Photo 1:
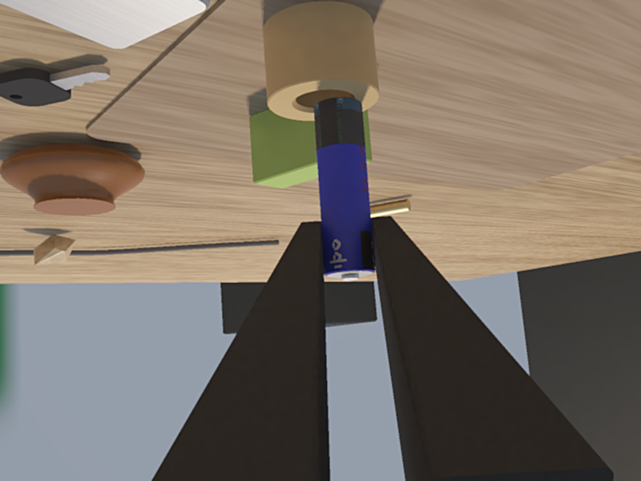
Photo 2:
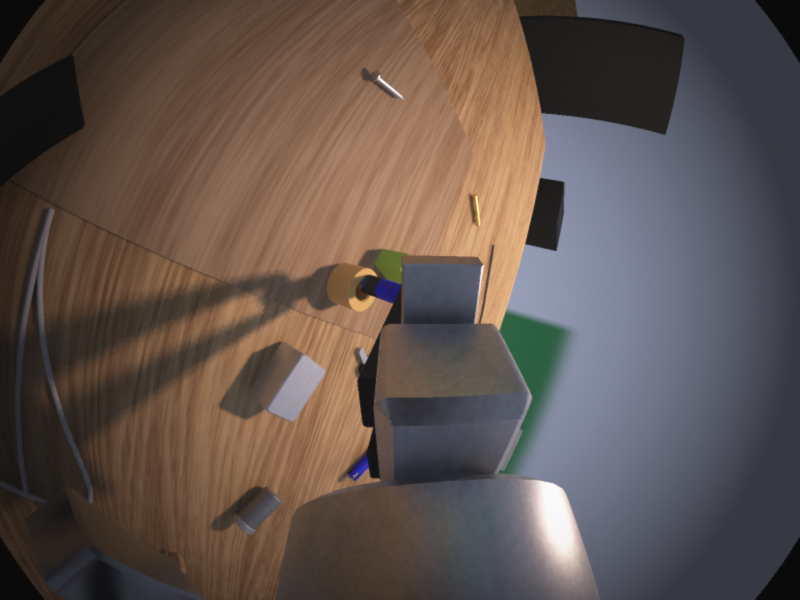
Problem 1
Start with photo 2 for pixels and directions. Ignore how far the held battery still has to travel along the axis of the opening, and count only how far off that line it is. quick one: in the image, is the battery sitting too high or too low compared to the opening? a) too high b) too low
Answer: a
